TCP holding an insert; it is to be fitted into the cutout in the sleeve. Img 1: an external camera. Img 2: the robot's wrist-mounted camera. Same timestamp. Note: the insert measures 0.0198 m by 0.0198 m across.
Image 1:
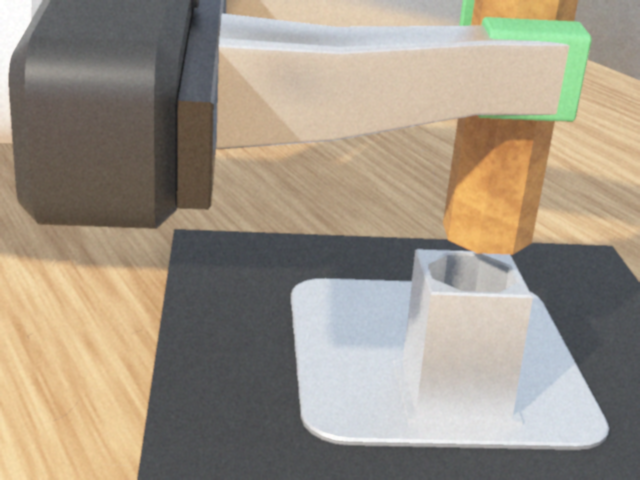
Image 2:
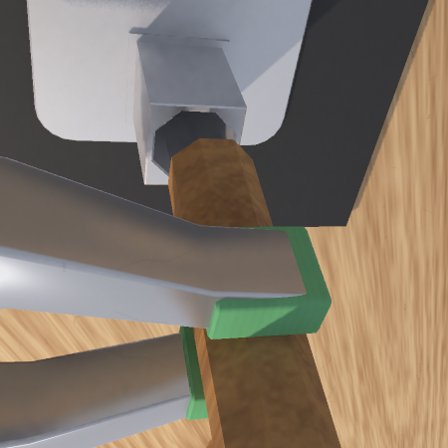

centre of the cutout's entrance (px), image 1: x=472, y=271
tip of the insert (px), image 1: x=486, y=232
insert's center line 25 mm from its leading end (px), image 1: x=503, y=135
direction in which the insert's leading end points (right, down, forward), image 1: [-0.07, 0.87, 0.49]
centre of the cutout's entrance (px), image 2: x=194, y=147
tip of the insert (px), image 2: x=210, y=171
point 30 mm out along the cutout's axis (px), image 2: x=216, y=224
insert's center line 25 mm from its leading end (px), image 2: x=228, y=247
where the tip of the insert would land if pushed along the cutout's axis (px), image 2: x=203, y=147
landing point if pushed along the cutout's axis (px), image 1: x=481, y=271

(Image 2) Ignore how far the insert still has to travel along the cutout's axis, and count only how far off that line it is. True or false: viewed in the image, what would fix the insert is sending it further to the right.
False

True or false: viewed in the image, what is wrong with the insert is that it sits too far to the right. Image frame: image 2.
True

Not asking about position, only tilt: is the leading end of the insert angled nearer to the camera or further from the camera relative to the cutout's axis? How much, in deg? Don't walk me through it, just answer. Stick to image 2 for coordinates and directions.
5° nearer

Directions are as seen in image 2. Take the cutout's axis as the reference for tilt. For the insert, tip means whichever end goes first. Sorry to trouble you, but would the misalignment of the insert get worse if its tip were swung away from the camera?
No

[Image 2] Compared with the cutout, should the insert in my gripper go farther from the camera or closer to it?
It should go closer to the camera.

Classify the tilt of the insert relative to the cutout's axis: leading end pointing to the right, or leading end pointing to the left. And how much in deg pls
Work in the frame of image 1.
1° left
